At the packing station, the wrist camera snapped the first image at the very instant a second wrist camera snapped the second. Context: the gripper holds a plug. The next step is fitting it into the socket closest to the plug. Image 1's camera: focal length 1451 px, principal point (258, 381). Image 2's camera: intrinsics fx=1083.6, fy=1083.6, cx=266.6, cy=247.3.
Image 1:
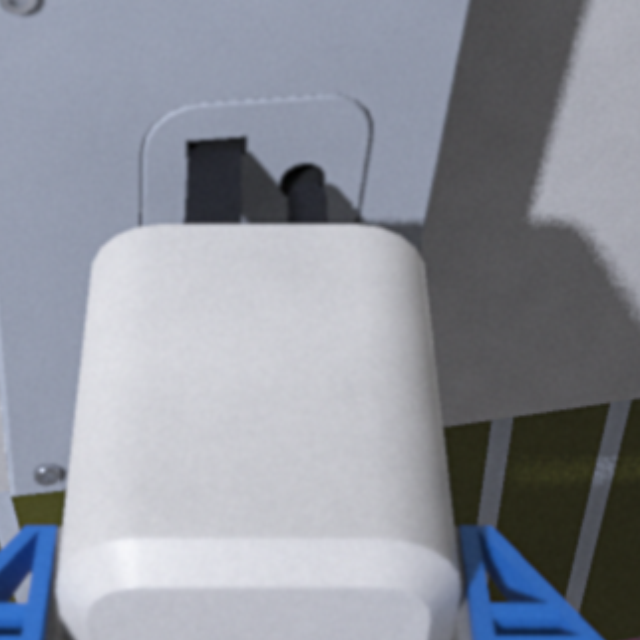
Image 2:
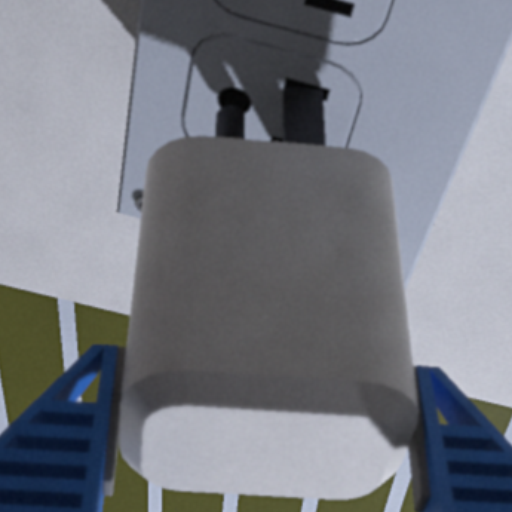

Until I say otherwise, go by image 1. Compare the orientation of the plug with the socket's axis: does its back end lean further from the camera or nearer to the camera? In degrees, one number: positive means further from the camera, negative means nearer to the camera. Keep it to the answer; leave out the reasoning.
-3

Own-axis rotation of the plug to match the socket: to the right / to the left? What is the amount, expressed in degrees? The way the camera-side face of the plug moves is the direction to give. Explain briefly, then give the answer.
Across its tip, its midline runs from (190, 194) to (326, 194)
Matched to the socket, that would run from (190, 191) to (325, 198)
So it's rolled about 4° to the left
So: 4 degrees right

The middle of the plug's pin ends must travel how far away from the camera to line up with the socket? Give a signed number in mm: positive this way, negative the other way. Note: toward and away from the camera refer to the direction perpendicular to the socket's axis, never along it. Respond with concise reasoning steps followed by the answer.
Image 1: tip at (258, 194), socket at (255, 185)
Image 2: tip at (266, 117), socket at (268, 110)
Let g be the gap along the axis, d the offset away from image 1's camera, and s the offset to the right in image 1
s ≈ 0.0 mm
In image 1 it looks 1.2 mm out along the axis: 0.67 g + 0.74 d = 1.2
In image 2 it looks 1.2 mm out along the axis: 0.64 g - 0.72 d + 0.27 s = 1.2
Solving: g = 1.8 mm, d = 0.0 mm
So: 0.0
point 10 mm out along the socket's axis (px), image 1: (272, 240)
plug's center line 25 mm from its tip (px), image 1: (258, 343)
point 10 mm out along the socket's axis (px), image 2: (256, 149)
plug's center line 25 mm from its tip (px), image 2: (266, 228)
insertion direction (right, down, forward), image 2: [0.20, -0.70, 0.68]
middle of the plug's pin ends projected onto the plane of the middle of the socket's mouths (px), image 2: (268, 111)
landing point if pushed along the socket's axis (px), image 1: (255, 185)
